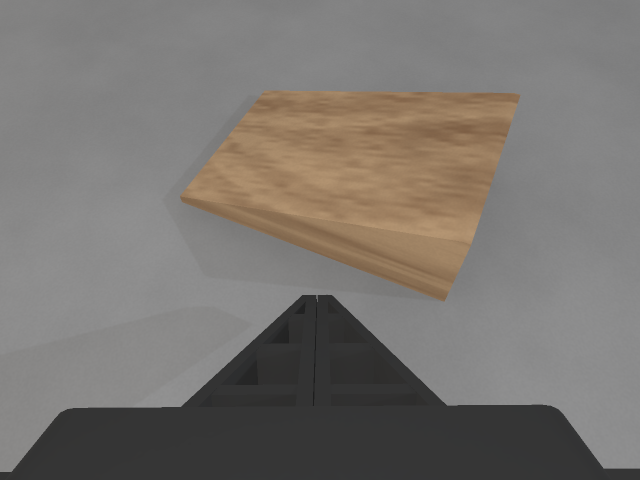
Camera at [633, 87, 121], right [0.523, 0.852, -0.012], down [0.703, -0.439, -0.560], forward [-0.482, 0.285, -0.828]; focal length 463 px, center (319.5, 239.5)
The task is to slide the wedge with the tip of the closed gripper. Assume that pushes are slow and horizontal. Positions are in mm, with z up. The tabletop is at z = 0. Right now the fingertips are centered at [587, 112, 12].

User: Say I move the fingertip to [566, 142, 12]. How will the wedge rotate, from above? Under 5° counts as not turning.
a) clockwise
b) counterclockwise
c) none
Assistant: c
